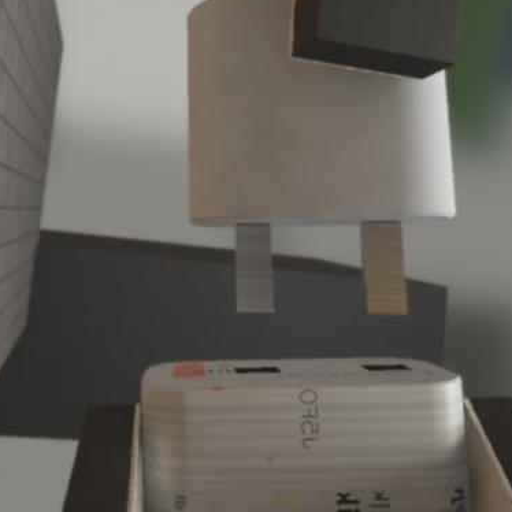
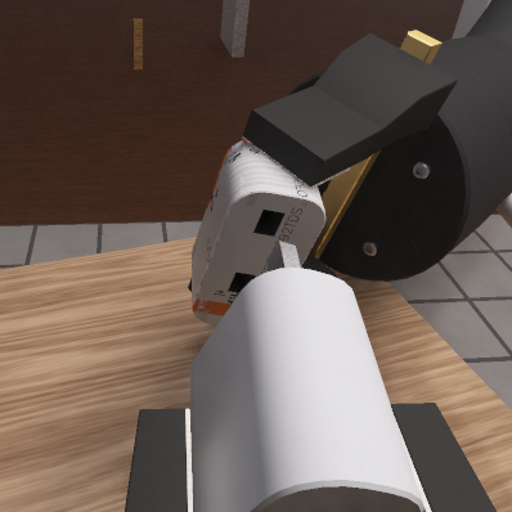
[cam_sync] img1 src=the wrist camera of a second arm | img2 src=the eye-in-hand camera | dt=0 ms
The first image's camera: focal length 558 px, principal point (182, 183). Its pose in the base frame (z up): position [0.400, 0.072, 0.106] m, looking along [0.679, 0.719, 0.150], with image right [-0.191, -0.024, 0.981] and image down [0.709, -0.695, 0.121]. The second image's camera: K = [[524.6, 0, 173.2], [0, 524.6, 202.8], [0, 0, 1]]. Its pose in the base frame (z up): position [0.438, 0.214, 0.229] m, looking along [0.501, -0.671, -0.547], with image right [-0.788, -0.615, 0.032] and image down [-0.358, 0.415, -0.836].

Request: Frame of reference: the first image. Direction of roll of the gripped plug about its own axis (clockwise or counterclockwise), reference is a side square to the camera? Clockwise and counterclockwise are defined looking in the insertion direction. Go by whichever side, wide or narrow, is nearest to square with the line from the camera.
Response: Counterclockwise

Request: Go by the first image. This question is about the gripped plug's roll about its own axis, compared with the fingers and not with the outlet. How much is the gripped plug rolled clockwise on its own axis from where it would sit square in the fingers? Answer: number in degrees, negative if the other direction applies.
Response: +22

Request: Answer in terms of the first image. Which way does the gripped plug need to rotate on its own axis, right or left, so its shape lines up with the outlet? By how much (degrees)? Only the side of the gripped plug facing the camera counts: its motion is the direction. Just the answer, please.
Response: 8 degrees right

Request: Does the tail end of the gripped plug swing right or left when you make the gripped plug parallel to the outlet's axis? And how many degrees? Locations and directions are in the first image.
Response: 1 degree left
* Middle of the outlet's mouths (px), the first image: (321, 368)
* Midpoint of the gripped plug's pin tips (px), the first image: (319, 314)
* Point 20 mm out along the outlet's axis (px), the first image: (314, 251)
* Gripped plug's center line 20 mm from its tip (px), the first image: (314, 199)
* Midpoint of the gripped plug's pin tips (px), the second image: (258, 282)
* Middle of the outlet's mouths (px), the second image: (254, 254)
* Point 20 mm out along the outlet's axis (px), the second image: (263, 319)
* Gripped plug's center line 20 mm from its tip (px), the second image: (269, 354)
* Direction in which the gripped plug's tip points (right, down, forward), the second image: [0.02, -0.63, 0.77]
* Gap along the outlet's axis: 9 mm
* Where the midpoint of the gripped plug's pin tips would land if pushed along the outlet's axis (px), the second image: (254, 254)
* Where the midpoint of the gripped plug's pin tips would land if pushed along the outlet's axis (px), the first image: (322, 368)

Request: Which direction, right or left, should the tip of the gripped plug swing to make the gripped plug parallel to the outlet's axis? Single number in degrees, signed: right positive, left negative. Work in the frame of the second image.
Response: 0
